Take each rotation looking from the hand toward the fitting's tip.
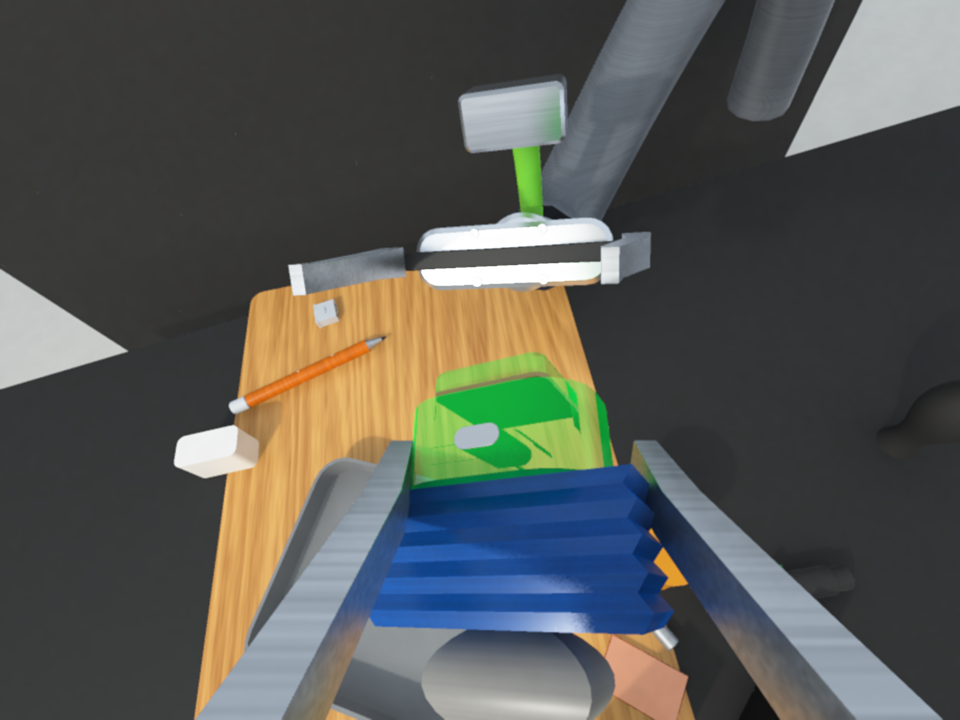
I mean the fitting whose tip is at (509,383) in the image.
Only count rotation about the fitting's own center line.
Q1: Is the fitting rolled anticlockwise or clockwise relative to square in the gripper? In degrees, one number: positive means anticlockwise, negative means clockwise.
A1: 27
